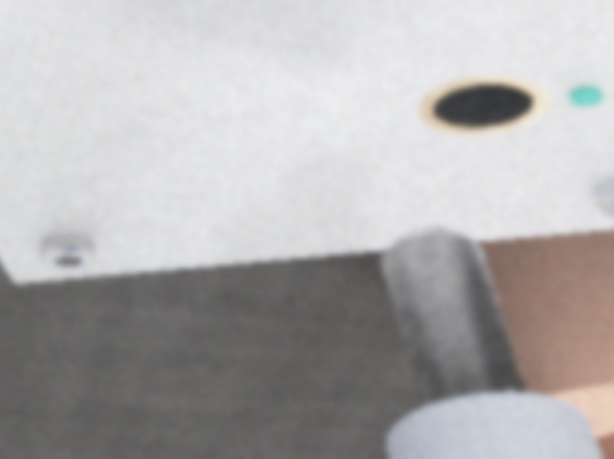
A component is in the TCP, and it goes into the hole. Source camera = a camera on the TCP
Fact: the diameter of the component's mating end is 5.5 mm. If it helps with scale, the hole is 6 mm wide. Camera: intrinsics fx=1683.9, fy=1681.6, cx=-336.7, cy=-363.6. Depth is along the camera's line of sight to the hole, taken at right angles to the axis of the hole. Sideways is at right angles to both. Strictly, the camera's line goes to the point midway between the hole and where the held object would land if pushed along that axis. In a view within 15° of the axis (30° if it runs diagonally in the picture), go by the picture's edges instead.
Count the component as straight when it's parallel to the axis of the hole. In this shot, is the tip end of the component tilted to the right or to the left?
It's tilted to the left.
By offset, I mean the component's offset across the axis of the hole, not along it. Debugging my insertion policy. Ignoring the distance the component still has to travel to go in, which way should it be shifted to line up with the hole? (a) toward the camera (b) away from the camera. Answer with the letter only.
b
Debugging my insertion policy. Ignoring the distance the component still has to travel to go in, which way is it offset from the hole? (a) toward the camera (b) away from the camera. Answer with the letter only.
a
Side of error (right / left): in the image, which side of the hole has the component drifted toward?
Left
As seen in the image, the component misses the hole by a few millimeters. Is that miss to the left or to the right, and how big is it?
To the left, 5.0 mm
